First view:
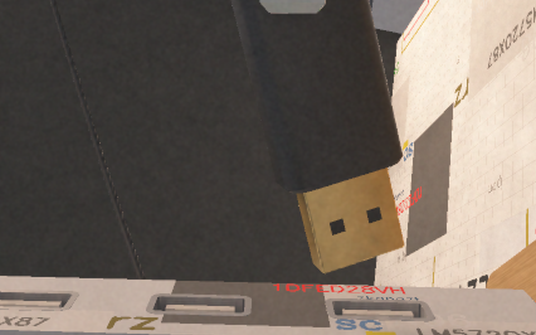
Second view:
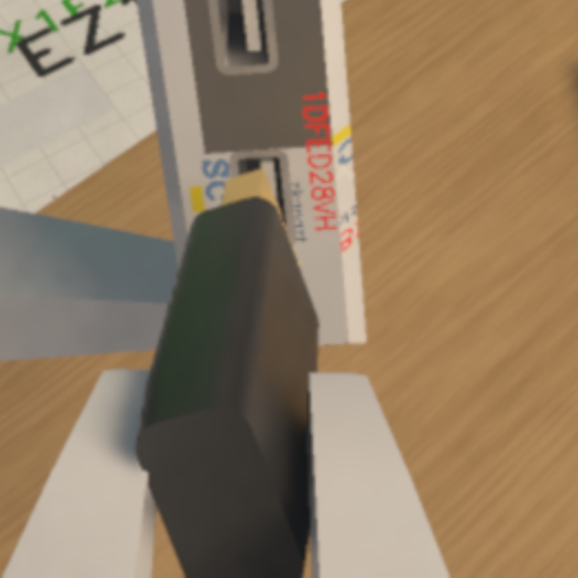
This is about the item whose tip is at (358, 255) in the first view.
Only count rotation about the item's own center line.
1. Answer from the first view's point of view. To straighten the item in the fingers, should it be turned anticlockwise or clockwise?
clockwise
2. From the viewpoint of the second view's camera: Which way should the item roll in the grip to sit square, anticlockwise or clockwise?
clockwise
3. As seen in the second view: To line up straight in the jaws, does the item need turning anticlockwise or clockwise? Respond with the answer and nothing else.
clockwise
